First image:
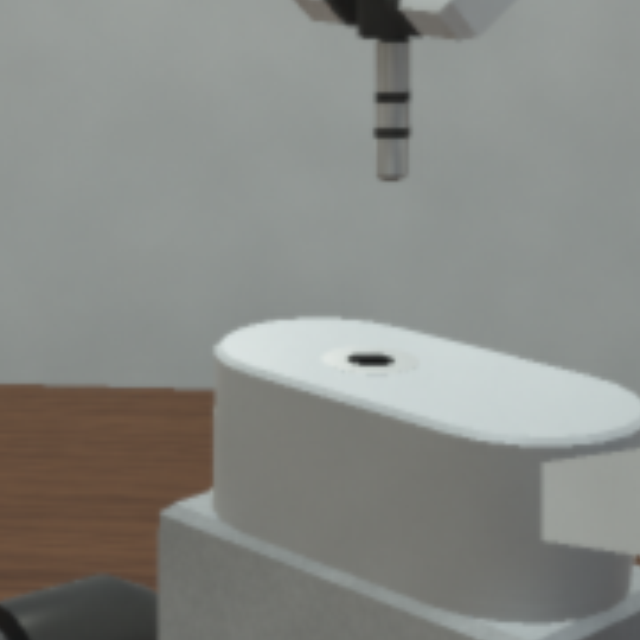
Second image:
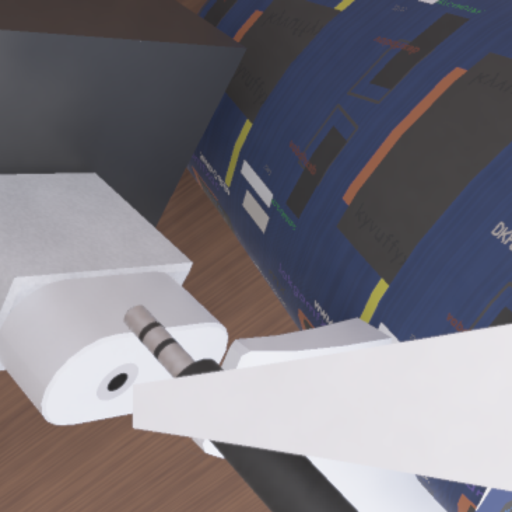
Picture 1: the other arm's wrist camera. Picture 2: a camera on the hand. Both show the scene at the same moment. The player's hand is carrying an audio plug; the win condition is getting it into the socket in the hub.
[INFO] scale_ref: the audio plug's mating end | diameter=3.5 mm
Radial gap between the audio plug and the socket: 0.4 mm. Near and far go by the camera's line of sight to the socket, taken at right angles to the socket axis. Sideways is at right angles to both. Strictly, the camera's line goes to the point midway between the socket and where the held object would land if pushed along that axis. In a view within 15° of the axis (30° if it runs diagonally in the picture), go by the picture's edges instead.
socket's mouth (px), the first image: (370, 360)
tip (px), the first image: (391, 179)
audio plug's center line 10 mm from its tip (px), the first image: (392, 77)
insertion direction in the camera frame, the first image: [0.01, 0.93, 0.36]
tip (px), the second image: (132, 313)
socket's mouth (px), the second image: (117, 381)
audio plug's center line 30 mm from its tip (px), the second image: (274, 468)
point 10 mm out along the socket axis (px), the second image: (153, 422)
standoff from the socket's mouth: 10 mm
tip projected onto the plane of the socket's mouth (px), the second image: (90, 270)
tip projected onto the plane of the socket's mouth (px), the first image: (385, 276)

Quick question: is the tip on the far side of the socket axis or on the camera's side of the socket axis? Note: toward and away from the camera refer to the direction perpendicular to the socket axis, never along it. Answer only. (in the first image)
far side

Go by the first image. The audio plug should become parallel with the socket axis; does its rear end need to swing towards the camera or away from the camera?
towards

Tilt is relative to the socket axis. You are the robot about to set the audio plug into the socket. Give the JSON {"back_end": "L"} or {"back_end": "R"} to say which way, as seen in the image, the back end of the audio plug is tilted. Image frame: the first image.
{"back_end": "L"}

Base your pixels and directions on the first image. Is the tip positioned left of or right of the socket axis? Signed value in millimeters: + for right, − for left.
1

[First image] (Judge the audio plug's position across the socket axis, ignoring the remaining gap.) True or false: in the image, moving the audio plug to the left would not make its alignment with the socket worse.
True

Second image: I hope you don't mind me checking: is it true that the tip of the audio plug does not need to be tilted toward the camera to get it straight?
No

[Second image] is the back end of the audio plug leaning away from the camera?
no

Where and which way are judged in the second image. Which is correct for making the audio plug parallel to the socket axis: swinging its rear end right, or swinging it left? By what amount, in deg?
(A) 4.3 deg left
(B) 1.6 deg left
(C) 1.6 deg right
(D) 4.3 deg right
C

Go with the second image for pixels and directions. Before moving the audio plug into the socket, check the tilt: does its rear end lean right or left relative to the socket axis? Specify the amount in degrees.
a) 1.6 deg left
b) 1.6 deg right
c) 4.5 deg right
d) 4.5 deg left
a

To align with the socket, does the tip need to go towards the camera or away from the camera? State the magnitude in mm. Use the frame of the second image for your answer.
away, 30 mm

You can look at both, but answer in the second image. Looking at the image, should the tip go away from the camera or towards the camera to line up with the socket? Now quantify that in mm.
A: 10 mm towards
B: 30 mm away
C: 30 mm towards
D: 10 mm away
B
